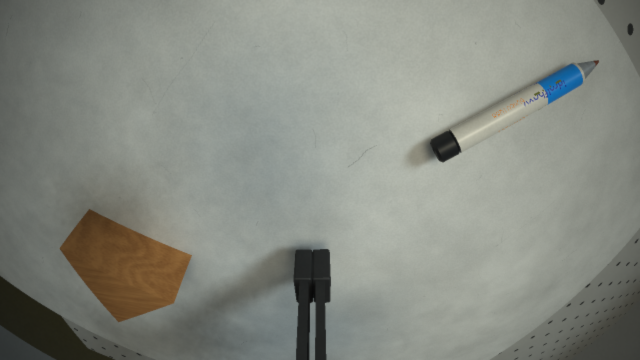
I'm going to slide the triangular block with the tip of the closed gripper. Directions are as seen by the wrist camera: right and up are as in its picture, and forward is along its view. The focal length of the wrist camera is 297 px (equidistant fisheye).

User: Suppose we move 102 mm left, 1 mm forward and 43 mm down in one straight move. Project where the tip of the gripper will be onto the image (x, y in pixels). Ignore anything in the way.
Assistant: [134, 322]

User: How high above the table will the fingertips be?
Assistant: 31 mm

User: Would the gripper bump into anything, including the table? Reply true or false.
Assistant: true

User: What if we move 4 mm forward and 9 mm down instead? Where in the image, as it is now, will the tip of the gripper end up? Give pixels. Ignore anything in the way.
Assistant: [313, 276]

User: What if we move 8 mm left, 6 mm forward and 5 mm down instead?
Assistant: [296, 267]
